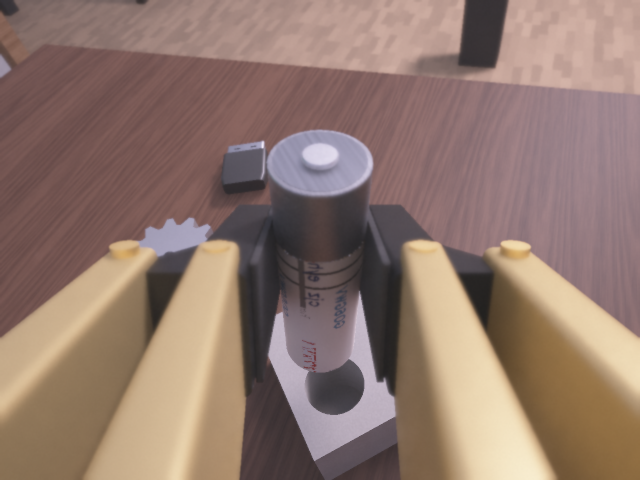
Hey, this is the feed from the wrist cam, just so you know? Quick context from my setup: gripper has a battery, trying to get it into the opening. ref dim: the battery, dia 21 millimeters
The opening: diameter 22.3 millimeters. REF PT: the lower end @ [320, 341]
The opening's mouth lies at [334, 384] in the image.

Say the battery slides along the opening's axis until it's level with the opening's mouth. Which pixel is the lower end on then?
[332, 384]

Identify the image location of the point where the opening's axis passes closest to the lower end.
[321, 341]

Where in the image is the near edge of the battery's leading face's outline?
[329, 372]

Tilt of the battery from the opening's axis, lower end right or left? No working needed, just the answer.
left

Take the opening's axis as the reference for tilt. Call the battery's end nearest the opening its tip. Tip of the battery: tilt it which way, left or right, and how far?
8° to the right

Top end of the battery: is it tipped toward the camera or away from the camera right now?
away

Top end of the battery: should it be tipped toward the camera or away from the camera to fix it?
toward

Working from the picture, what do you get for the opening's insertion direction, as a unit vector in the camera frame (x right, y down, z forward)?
[0.14, 0.62, 0.77]

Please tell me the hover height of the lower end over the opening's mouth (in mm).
35.1 mm

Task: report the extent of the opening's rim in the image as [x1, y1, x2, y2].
[304, 356, 364, 414]

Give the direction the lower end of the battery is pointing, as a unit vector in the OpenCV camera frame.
[0.00, 0.68, 0.74]
